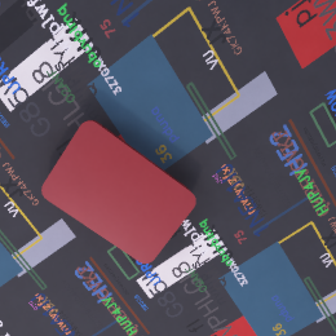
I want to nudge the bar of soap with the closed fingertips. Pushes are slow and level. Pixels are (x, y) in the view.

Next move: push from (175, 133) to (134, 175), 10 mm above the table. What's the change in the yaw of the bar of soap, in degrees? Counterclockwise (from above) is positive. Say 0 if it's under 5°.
0
